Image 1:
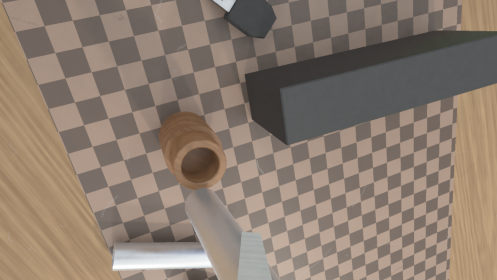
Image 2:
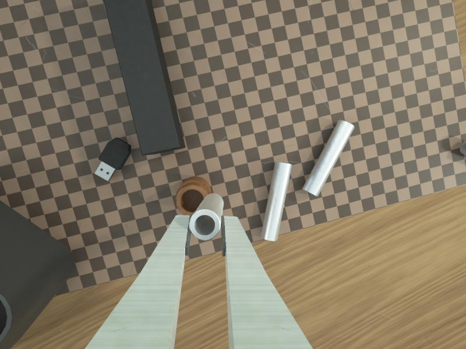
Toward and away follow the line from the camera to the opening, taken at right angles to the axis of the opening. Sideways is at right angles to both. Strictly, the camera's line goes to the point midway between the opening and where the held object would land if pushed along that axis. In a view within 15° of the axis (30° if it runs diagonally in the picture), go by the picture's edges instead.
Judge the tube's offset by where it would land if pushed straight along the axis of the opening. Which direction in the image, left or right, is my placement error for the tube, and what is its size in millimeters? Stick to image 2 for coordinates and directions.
Right, 14.3 mm
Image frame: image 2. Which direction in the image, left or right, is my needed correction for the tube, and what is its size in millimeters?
Left, 14.3 mm
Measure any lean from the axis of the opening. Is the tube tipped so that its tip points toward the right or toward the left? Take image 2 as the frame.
Its tip points toward the right.
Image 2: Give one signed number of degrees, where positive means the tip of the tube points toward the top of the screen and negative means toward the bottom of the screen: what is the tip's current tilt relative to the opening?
-3
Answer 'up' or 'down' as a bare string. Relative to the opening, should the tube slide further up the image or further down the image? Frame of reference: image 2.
up
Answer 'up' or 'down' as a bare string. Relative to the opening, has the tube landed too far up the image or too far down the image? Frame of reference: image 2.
down
